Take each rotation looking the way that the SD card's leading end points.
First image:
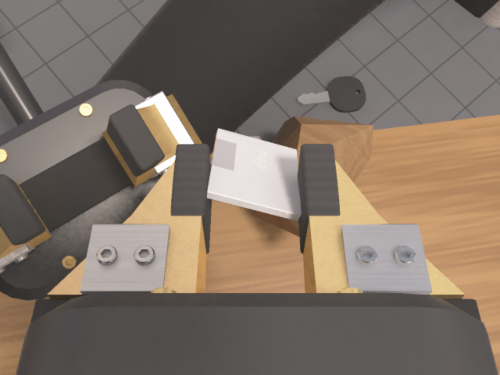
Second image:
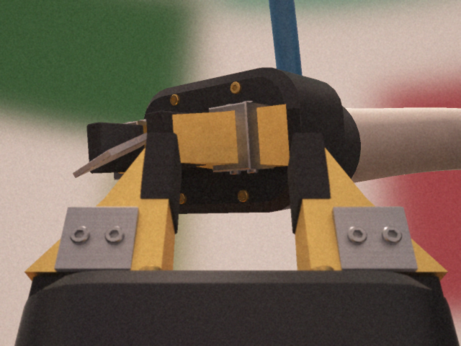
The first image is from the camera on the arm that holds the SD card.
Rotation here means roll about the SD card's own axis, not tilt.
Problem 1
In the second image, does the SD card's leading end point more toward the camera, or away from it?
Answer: toward
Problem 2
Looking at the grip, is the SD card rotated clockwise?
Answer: yes
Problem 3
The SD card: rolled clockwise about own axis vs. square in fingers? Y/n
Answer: yes
